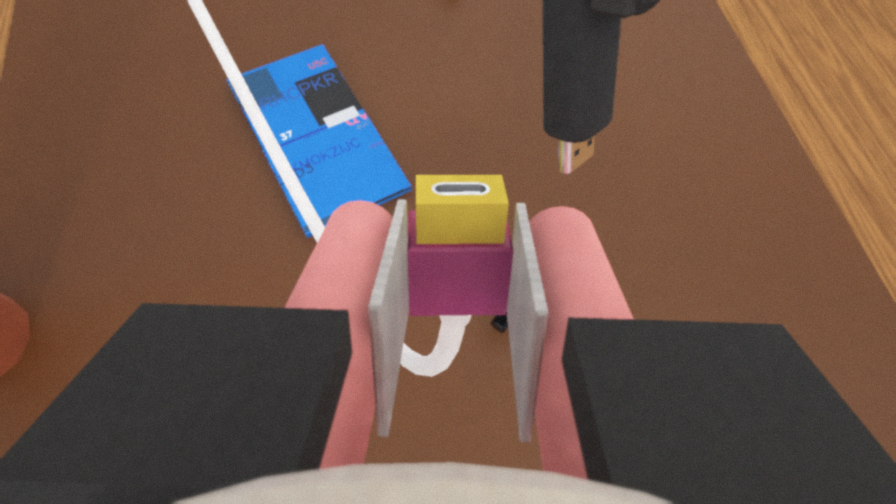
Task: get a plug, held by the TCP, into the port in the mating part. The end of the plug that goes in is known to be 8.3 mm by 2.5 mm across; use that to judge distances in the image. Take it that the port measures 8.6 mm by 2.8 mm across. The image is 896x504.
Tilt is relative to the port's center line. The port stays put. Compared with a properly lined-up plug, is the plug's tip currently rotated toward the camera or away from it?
The tip is rotated 5° away from the camera.
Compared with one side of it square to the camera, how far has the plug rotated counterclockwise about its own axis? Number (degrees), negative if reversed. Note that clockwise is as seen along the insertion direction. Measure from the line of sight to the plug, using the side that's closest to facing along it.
-33
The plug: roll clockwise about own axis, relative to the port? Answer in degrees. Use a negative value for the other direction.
-43
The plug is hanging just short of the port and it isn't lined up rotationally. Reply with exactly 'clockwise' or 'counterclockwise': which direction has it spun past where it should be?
counterclockwise
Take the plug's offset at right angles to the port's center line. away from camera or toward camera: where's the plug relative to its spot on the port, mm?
away from camera, 7 mm
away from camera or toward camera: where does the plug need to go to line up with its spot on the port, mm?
toward camera, 7 mm
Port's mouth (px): x=460, y=188
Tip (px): x=576, y=162
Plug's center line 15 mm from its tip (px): x=579, y=77
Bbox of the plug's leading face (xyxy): [558, 150, 593, 174]
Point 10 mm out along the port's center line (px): x=463, y=133
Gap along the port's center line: 3 mm
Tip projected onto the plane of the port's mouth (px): x=573, y=177
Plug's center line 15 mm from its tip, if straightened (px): x=593, y=74
